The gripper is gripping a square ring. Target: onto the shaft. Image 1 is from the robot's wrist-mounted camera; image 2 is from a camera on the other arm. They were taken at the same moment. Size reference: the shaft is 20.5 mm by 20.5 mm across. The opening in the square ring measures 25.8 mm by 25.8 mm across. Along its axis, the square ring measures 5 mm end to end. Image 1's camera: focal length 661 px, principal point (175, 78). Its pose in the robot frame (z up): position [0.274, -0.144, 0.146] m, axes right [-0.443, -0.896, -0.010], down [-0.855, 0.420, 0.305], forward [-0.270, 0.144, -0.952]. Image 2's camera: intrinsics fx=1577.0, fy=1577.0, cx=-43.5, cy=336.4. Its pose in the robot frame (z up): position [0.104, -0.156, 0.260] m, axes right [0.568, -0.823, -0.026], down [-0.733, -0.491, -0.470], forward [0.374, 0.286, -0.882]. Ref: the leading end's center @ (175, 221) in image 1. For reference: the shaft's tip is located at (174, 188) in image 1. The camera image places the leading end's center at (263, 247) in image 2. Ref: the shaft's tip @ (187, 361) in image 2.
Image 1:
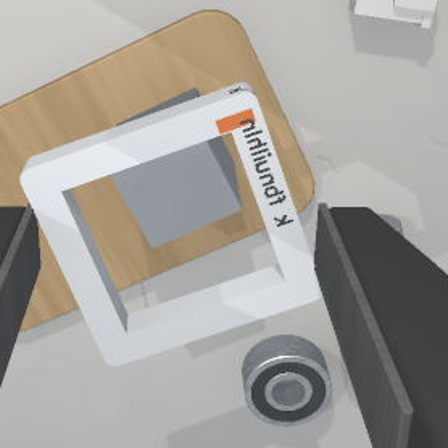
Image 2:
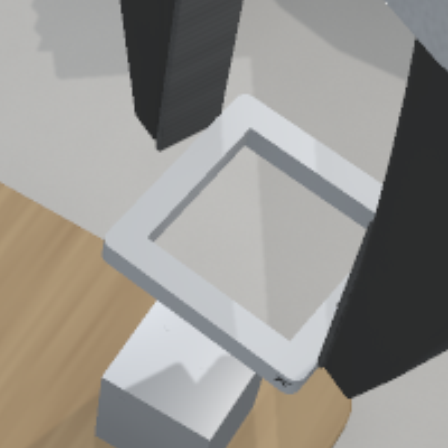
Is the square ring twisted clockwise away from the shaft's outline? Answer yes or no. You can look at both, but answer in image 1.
Yes

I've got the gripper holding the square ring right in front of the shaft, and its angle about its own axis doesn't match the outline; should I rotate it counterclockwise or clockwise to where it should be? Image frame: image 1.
Rotate it 6° counterclockwise.

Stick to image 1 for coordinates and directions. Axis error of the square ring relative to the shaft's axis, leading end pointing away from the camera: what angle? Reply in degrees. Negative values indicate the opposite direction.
1

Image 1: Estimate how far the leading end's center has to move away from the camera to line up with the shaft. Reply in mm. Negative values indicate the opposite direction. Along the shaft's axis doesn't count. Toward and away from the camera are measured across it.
9.5

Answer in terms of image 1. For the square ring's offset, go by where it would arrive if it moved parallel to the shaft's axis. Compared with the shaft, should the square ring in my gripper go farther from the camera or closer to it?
It should go farther from the camera.

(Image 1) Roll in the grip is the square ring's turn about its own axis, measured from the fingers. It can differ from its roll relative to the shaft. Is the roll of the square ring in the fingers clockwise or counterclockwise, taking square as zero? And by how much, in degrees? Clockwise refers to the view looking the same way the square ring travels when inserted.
counterclockwise, 20°

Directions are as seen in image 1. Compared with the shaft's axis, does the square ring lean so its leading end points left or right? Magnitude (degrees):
left, 2°

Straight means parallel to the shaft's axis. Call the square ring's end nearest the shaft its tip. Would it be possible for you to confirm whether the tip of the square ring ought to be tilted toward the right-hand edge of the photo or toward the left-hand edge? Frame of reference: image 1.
It ought to be tilted toward the right-hand edge.
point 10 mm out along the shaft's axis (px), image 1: (173, 213)
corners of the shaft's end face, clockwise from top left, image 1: (105, 167), (198, 124), (242, 209), (152, 248)
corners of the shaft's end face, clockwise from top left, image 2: (166, 287), (272, 346), (209, 440), (101, 376)
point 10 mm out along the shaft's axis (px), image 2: (194, 333)
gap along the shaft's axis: 29.3 mm
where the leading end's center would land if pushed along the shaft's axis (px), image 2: (237, 338)
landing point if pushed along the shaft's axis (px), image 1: (177, 144)
